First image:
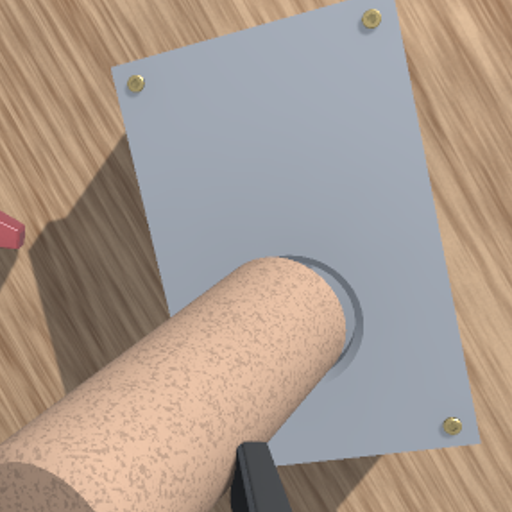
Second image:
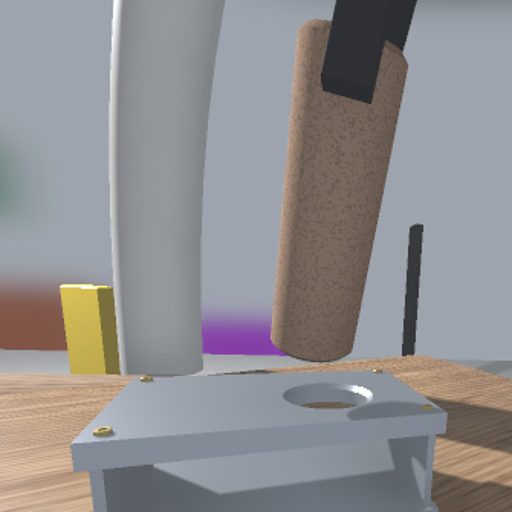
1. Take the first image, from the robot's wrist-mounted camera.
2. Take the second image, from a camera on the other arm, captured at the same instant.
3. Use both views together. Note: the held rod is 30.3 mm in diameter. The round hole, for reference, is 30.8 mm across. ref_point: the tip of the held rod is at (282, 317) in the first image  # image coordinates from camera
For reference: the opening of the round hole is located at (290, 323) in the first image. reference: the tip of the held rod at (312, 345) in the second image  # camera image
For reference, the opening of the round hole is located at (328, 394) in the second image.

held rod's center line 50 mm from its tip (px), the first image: (179, 414)
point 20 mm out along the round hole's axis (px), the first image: (282, 346)
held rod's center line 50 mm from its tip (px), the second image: (332, 207)
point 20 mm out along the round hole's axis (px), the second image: (330, 344)
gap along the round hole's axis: 19 mm
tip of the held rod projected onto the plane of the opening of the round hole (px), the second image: (311, 394)
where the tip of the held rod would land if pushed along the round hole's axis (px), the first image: (290, 297)

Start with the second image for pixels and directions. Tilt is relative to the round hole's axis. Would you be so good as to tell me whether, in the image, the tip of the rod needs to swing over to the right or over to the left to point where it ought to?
It needs to swing 6.9° over to the right.

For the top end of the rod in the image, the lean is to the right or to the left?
right

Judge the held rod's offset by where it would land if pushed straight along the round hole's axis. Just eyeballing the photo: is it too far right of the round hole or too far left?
It's too far left.

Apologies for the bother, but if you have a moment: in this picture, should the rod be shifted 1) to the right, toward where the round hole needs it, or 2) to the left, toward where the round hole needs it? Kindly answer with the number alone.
1

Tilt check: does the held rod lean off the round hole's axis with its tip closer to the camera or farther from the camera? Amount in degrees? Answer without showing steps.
farther, 16.5 deg

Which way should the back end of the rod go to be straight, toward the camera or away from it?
Away from the camera, by 16.5°.

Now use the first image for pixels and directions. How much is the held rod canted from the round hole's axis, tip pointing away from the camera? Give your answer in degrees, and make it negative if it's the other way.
-12.3

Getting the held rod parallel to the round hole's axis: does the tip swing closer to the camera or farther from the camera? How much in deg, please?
farther, 12.3 deg

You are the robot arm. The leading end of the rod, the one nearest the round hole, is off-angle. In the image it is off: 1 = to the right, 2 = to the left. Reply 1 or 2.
1

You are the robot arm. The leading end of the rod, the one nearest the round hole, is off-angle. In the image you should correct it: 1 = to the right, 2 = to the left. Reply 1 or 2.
2
